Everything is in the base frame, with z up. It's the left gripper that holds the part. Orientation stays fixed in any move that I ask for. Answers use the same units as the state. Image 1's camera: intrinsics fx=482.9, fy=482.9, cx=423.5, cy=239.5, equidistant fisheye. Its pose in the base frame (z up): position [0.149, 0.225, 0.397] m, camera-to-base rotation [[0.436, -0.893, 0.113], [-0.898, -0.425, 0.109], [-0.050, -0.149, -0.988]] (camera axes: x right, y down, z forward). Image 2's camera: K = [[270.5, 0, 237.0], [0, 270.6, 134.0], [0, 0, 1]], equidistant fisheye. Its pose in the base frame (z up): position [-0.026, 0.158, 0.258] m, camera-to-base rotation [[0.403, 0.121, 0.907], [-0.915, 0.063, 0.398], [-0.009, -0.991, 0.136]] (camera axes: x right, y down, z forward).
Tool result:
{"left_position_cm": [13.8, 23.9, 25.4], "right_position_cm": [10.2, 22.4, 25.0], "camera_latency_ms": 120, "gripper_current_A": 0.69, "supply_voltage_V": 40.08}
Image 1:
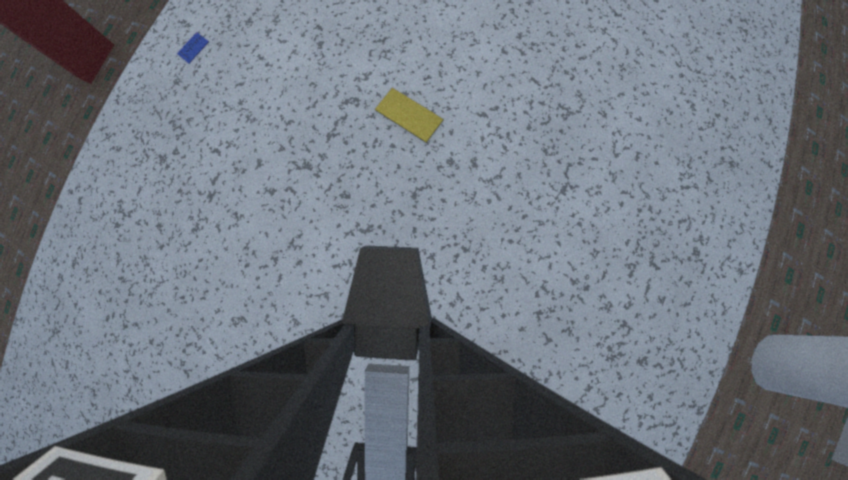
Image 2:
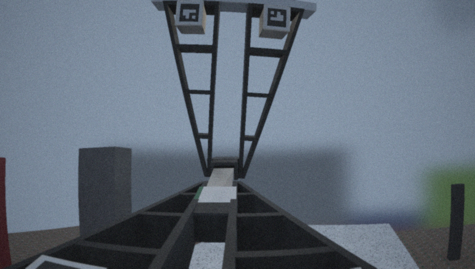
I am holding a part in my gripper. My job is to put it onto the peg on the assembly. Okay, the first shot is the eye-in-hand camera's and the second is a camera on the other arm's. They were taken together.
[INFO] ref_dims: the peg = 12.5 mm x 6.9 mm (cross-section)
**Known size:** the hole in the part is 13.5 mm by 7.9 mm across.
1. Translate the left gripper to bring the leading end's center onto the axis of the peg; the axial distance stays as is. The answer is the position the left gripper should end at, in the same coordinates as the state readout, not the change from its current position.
[13.8, 23.9, 25.4]
